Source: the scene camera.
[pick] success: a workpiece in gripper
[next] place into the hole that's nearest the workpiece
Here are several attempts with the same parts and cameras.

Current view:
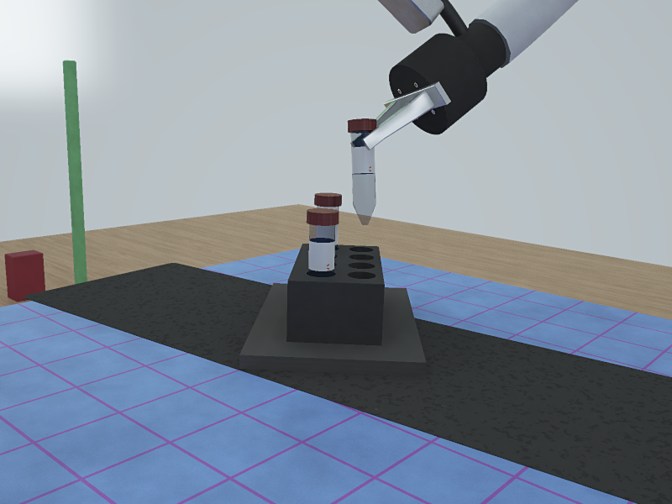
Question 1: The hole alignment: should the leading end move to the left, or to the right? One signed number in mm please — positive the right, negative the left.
-2
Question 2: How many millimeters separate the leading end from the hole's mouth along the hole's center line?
30 mm

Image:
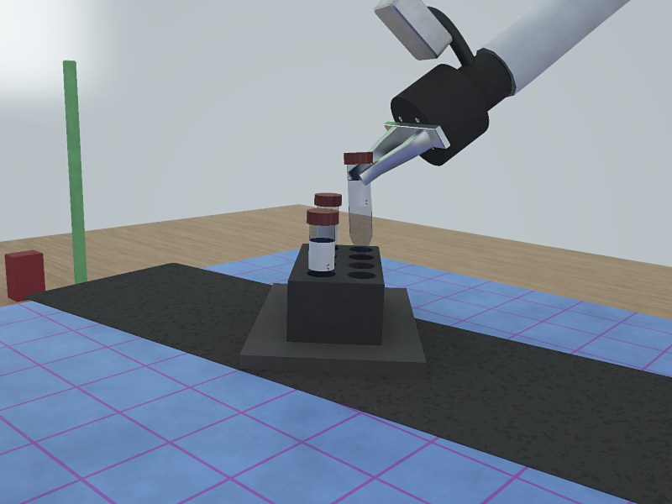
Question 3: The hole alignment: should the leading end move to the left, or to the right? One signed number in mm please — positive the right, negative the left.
-1
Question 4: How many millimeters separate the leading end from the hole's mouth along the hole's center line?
1 mm

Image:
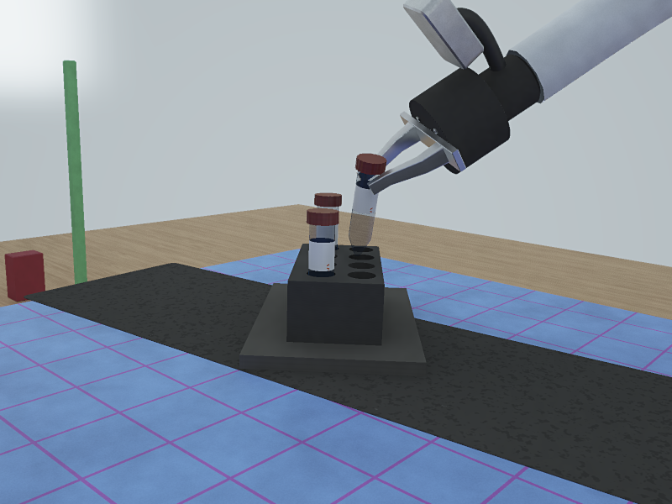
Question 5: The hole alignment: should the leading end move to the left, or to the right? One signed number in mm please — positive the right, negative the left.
4
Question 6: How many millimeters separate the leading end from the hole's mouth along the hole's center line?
1 mm

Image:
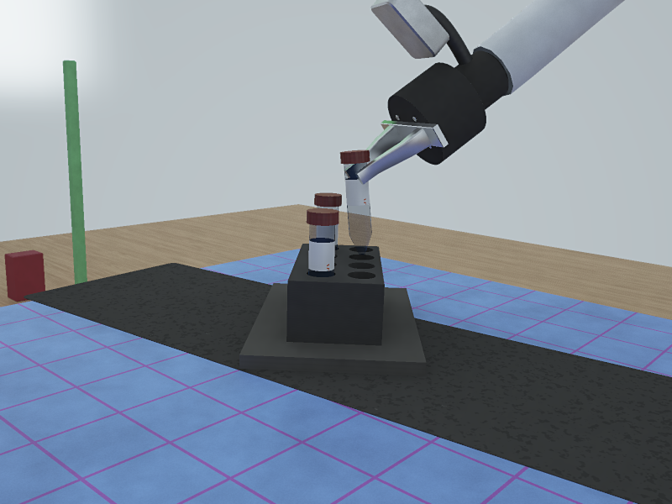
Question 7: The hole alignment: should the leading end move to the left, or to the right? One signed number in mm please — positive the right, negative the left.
-1
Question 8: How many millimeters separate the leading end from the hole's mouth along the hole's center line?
3 mm

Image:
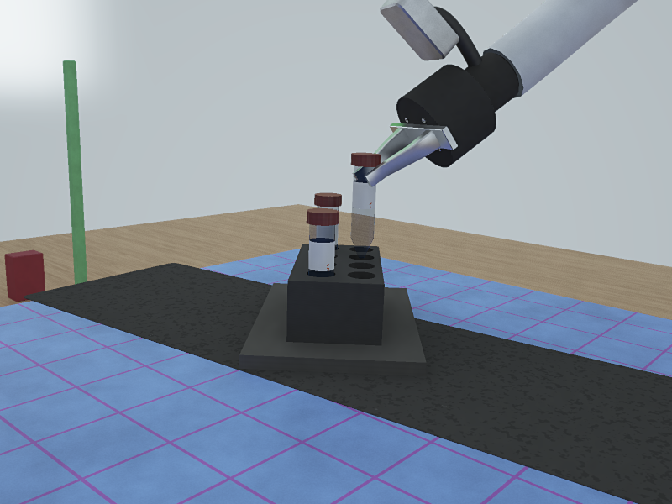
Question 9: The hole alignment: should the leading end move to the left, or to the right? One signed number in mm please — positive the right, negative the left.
0
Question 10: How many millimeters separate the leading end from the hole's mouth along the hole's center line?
0 mm

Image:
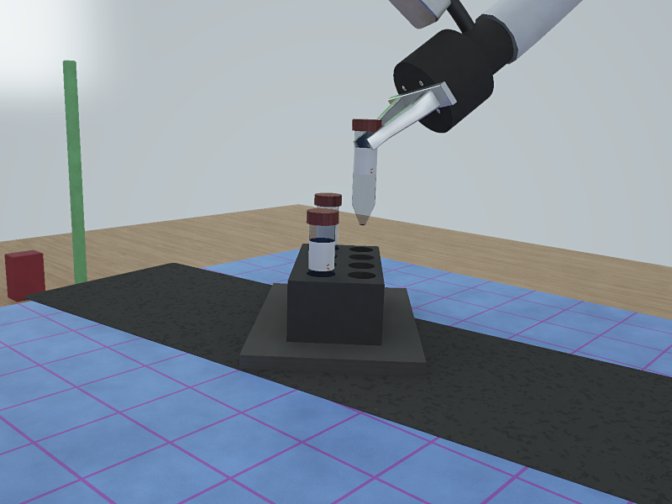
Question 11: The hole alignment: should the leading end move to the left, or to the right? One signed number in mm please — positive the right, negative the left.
0
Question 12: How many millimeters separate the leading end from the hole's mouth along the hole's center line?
30 mm

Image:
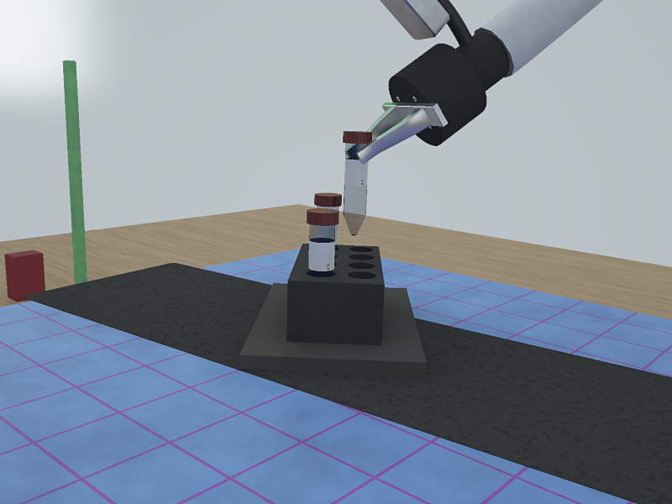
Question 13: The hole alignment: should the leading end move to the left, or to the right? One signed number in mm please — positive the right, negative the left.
8
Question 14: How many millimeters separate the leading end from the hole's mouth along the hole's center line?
19 mm

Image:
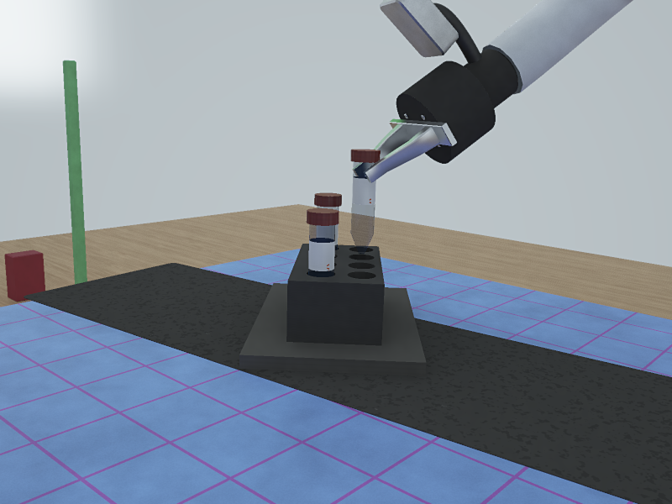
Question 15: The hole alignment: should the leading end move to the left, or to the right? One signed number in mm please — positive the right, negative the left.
0
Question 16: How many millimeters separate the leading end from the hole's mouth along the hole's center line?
3 mm
